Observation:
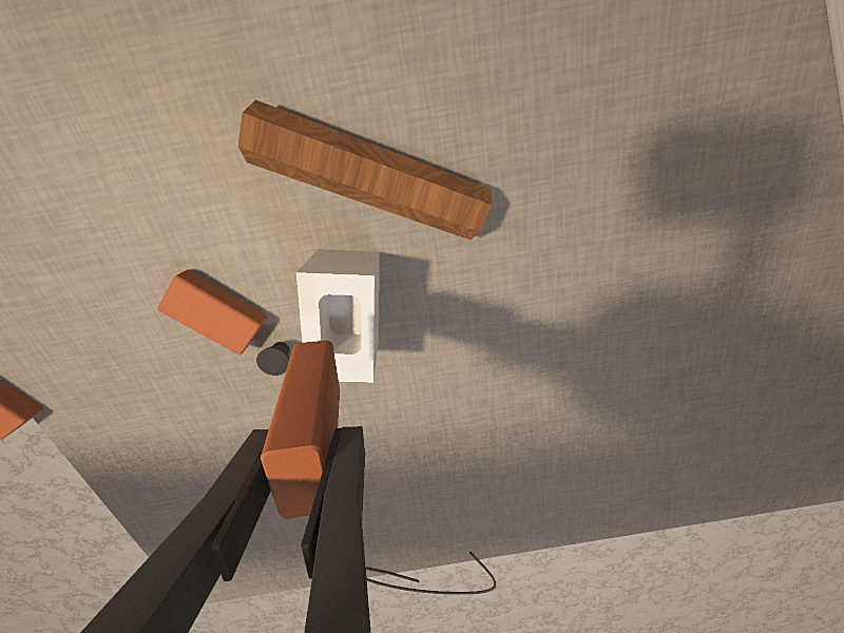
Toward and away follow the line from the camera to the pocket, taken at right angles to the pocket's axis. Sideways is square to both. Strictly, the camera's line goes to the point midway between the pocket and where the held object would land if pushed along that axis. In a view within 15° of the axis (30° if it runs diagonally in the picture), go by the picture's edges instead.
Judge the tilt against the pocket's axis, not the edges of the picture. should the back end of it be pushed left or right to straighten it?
left
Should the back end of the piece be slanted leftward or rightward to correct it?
It should be slanted leftward.
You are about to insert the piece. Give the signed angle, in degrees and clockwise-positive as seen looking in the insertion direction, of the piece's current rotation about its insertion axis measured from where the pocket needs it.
-5°
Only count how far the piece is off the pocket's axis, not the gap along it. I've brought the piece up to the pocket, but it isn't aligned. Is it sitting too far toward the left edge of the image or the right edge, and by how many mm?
The left edge, 2.6 mm
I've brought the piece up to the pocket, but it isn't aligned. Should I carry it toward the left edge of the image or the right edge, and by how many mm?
The right edge, 2.6 mm
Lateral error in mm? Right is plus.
-2.6 mm
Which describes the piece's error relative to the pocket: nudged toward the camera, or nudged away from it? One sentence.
It's nudged away from the camera.
